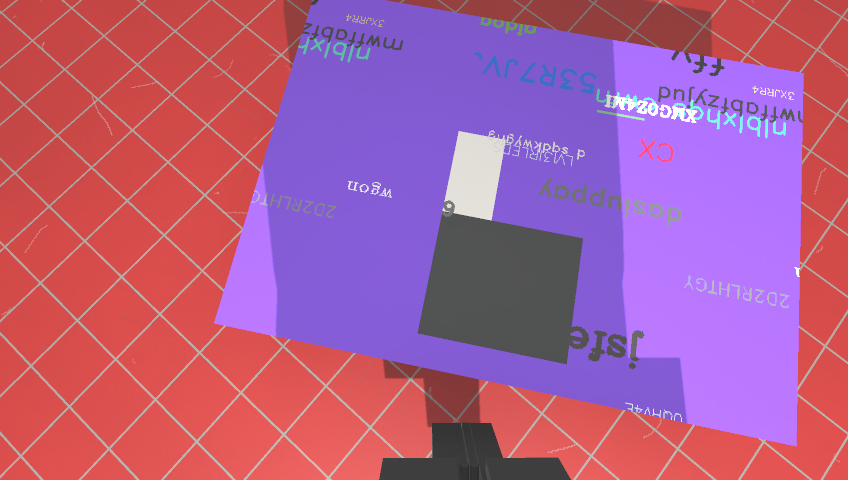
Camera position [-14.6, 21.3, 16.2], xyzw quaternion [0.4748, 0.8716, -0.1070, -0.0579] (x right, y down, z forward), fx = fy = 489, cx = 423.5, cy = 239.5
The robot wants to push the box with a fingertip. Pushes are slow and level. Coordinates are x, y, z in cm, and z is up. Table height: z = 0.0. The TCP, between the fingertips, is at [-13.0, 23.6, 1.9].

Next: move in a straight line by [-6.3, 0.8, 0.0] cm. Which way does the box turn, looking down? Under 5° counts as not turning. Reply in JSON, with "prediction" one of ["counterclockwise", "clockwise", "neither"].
{"prediction": "counterclockwise"}

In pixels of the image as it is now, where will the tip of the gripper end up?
[597, 284]

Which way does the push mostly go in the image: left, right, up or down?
up

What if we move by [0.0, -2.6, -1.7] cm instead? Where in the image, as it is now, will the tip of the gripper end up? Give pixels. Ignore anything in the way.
[385, 400]

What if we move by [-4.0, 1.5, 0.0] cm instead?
[579, 362]
